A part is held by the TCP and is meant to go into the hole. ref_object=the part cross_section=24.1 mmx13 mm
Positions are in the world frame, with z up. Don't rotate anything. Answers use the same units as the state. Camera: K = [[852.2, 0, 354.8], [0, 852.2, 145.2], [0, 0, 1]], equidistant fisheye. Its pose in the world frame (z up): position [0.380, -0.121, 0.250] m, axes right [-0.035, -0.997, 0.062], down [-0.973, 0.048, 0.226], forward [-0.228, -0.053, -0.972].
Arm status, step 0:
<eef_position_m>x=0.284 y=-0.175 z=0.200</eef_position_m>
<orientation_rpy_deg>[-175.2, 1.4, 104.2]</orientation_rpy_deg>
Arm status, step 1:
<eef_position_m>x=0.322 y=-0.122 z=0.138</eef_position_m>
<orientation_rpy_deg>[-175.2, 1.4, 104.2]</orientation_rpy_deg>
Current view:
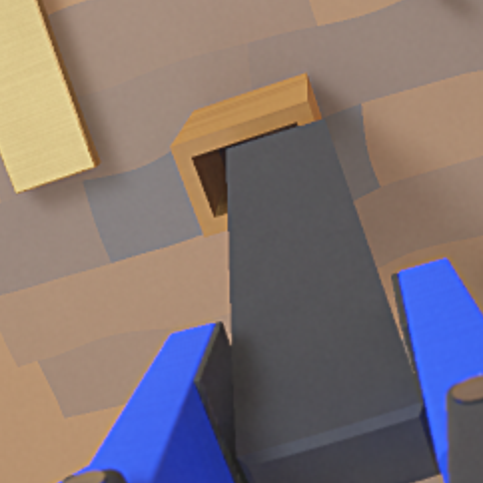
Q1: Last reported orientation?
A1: [-175.2, 1.4, 104.2]
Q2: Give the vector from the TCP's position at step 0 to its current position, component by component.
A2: x=0.038 y=0.053 z=-0.062
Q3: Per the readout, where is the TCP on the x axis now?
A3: 0.322 m
